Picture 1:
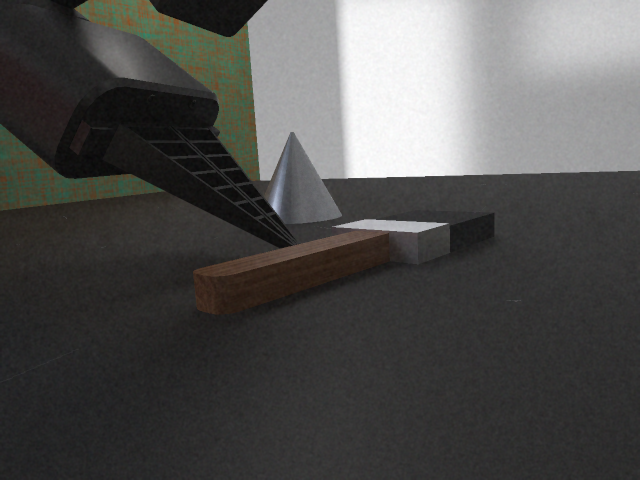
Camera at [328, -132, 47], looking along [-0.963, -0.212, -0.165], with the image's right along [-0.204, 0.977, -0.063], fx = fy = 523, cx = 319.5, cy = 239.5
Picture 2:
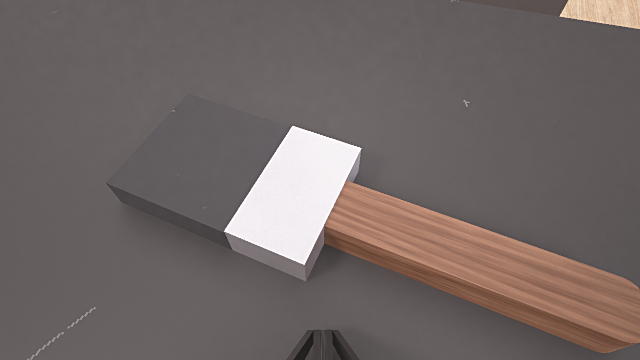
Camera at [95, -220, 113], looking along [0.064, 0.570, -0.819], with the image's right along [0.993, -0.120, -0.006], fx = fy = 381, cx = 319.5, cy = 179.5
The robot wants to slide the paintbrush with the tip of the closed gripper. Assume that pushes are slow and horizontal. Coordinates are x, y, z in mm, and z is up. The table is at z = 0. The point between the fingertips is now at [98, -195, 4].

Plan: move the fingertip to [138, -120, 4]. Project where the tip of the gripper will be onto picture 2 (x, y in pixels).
[399, 122]

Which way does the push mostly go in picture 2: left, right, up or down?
up

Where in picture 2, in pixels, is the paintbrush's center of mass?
[318, 205]

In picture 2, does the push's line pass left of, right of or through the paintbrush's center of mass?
Right of it

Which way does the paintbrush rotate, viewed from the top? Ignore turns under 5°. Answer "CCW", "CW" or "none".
CCW
